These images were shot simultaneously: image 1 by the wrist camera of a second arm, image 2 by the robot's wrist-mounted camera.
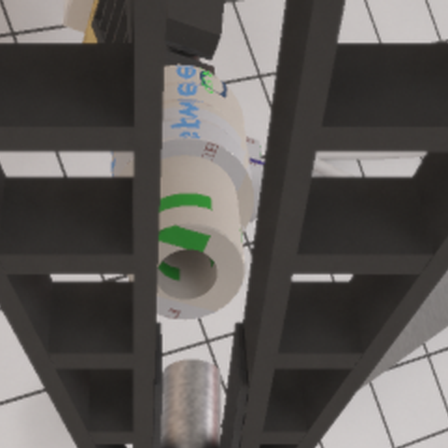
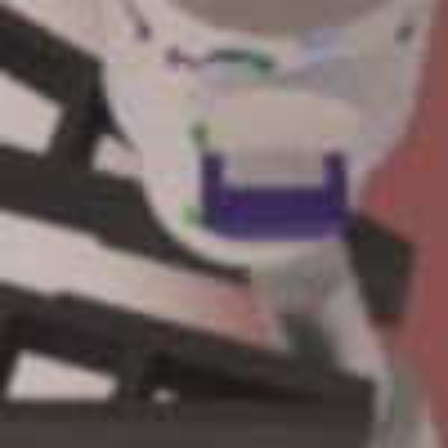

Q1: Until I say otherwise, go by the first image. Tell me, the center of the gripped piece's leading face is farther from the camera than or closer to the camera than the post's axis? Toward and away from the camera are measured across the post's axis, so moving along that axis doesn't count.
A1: Closer

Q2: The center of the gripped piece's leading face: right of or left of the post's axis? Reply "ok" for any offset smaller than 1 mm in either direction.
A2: Left

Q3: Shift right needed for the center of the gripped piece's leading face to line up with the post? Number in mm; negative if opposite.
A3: 1.4

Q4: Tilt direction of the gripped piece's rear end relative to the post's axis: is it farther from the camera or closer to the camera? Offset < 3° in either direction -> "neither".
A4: Farther

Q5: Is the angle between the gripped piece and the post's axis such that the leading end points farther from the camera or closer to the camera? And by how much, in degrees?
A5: 11° closer
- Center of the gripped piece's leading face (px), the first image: (186, 275)
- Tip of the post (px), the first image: (191, 376)
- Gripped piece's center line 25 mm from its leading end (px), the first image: (181, 194)
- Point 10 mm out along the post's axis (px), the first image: (192, 330)
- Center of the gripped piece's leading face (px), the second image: (252, 163)
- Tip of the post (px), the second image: (298, 265)
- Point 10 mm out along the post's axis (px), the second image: (282, 226)
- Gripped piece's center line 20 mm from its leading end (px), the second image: (260, 68)
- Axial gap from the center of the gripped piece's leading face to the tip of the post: 21.1 mm
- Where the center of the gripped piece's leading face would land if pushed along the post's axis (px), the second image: (286, 249)
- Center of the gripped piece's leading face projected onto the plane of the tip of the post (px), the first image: (183, 370)

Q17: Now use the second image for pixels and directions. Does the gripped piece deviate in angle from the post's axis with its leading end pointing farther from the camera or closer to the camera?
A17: Farther

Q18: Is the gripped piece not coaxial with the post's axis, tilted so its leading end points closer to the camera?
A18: No
